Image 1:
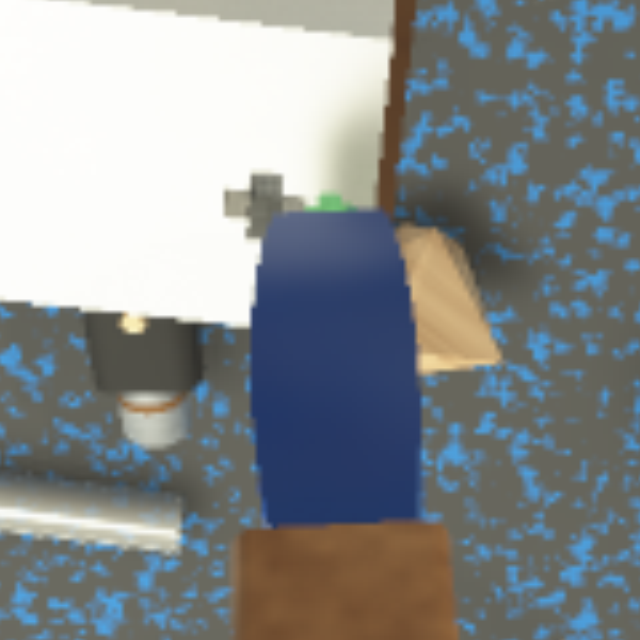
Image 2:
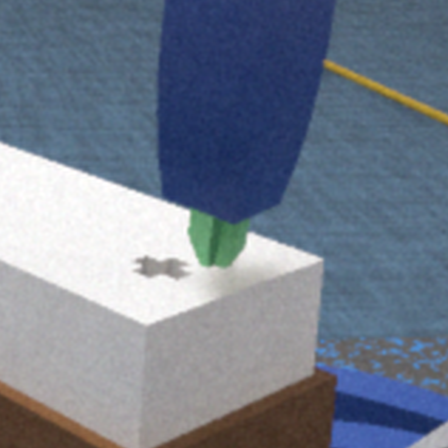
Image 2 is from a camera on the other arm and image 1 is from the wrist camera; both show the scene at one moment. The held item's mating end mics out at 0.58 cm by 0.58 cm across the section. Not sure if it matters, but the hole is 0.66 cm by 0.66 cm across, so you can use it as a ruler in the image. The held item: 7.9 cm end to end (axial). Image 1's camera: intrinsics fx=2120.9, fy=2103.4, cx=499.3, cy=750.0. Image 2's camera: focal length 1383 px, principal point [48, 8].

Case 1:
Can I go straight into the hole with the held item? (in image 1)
No. Swing the held item's rear end 4.6° left, pivoting on its tip. Turn it 7.5° clockwise, as seen from its rear end. Shift the held item 5.2 mm left and 1.9 mm away from the camera. Then guide it straight in.
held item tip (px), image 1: [330, 210]
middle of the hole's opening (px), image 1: [264, 207]
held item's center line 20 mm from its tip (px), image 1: [336, 364]
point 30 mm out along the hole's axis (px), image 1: [232, 442]
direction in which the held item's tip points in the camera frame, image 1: [-0.08, -0.74, 0.67]
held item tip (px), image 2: [212, 262]
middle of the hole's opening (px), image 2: [161, 267]
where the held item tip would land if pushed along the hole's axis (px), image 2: [211, 279]
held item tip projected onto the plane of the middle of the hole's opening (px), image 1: [331, 197]
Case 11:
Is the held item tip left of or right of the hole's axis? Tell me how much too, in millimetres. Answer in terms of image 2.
5.1 mm right
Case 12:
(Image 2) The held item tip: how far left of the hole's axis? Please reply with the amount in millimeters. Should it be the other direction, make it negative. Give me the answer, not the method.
-5.1
